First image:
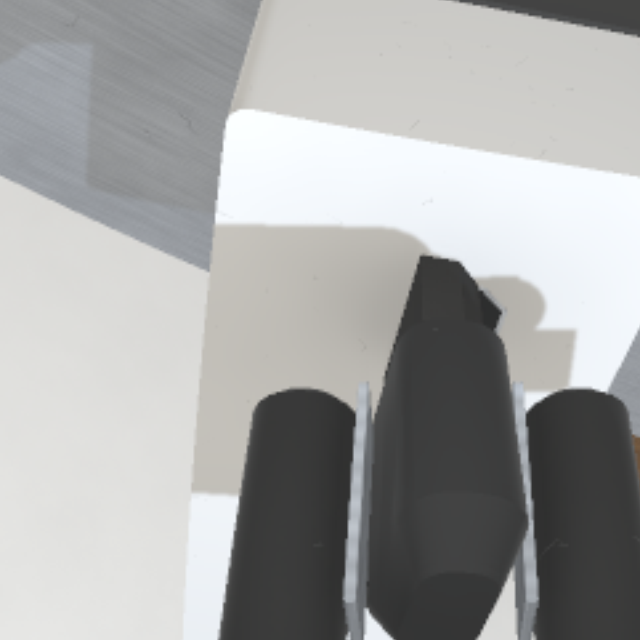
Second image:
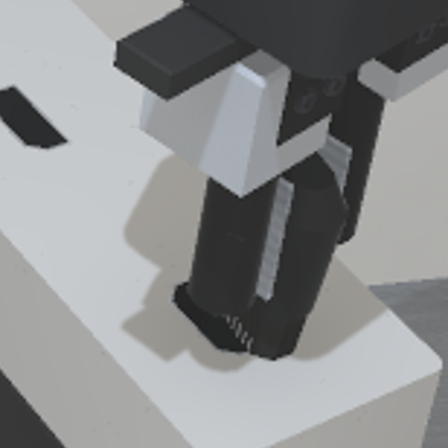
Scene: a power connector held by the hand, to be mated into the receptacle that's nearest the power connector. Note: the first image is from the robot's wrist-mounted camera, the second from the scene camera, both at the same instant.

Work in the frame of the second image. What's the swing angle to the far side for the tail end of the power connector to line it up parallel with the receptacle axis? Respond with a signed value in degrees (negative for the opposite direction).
6
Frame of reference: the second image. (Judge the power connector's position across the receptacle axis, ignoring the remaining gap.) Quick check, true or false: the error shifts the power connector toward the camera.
True
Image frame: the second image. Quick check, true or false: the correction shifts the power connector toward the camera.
False
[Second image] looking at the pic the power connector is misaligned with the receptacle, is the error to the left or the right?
to the right
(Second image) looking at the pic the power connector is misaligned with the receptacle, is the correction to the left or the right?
to the left
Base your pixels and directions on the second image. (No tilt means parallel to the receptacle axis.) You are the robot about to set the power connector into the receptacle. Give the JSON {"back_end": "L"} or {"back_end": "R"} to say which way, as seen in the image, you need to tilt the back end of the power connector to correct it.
{"back_end": "L"}
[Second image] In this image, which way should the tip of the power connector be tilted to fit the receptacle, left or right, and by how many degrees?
Right, 5 degrees
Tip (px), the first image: x=432, y=323
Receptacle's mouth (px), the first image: x=456, y=344
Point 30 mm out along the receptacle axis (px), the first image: x=459, y=534
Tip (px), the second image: x=246, y=320
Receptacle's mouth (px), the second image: x=211, y=317
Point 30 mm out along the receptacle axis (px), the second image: x=234, y=200
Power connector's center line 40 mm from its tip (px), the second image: x=294, y=181
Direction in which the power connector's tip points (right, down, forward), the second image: [-0.23, 0.76, 0.61]
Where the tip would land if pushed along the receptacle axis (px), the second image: x=245, y=326
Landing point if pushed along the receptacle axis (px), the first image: x=432, y=314
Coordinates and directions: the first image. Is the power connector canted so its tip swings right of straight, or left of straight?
Left
